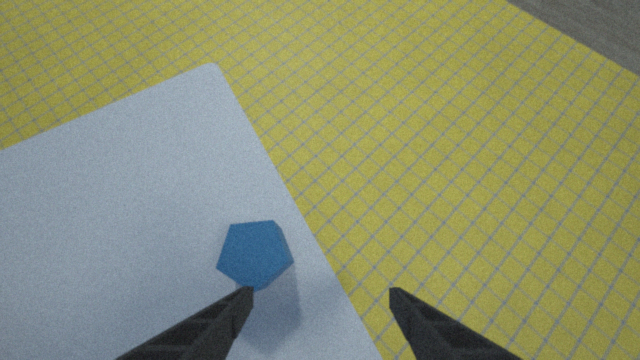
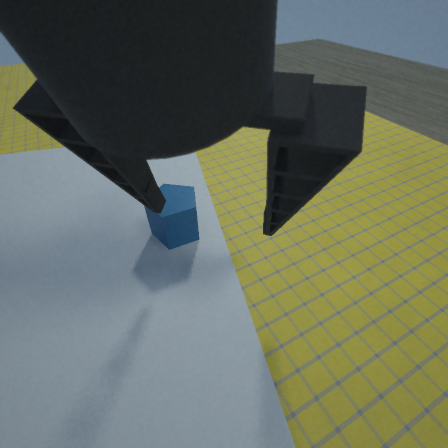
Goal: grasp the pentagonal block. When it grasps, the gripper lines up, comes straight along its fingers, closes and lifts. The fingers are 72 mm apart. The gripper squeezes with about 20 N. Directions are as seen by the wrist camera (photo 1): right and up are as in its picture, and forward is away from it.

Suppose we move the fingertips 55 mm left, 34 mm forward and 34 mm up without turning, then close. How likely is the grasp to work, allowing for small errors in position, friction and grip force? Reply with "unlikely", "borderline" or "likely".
borderline

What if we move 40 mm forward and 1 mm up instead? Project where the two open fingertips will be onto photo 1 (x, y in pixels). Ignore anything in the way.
(269, 267) and (372, 268)

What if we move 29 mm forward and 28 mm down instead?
(265, 318) and (376, 319)

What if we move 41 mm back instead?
(224, 347) and (419, 349)

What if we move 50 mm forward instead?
(272, 264) and (369, 265)

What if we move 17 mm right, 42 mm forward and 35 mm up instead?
(293, 218) and (396, 218)

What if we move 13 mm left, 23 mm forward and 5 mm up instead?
(242, 270) and (357, 271)

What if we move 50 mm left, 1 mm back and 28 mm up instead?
(159, 244) and (295, 245)
